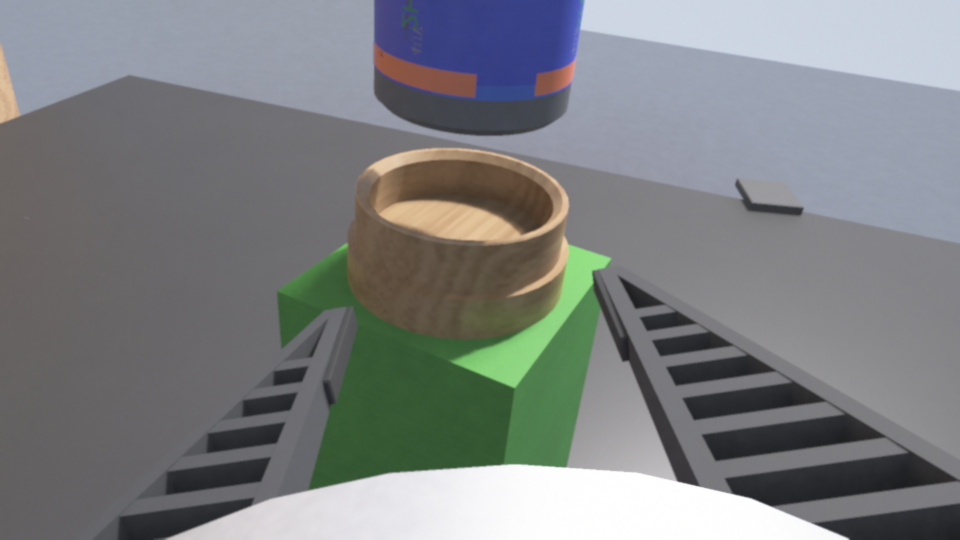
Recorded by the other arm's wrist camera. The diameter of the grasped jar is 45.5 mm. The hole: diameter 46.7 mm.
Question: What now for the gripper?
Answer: It's lined up and straight, so push it straight in.
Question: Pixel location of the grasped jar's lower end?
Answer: x=470, y=102
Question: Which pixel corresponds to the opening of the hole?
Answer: x=462, y=189
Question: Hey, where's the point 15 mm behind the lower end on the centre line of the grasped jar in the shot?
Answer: x=475, y=38
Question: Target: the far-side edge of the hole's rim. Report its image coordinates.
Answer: x=465, y=153
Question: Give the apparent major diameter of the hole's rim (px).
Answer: 185
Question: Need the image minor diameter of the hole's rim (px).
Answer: 81
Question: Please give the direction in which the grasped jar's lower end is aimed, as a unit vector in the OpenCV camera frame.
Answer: [-0.08, 0.84, 0.53]
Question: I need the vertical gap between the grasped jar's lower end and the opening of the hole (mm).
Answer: 22.6
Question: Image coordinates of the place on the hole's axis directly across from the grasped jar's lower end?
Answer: x=469, y=103
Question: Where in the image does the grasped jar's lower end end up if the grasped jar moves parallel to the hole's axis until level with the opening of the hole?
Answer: x=463, y=189
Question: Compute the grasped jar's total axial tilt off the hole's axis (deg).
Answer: 0
